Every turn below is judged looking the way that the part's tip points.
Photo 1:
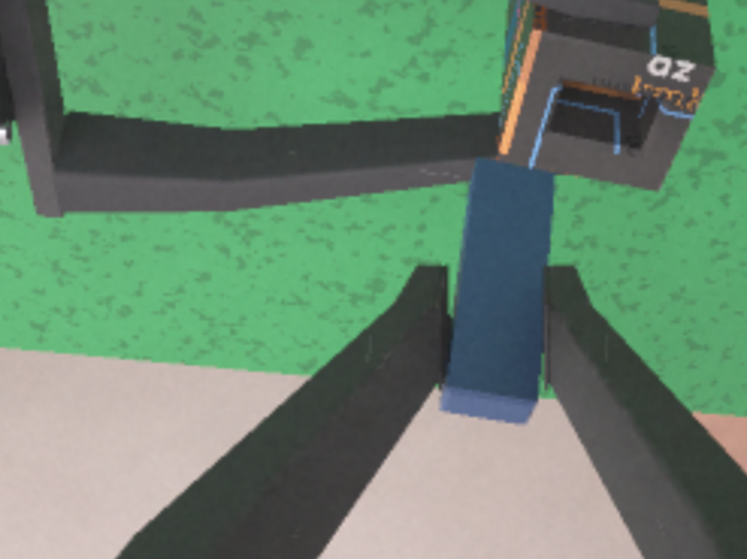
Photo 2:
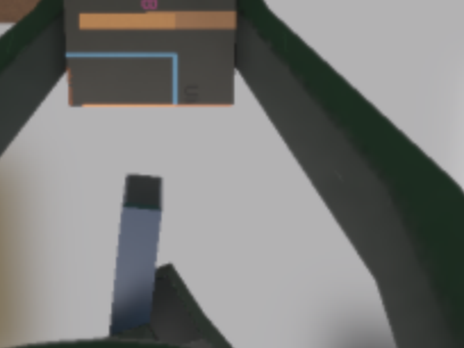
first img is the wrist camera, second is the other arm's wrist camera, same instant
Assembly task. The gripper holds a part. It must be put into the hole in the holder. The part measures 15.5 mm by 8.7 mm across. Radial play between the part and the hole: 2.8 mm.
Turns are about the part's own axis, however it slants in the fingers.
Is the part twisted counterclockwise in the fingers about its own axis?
No

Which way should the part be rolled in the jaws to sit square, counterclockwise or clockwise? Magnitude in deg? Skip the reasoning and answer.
13° counterclockwise
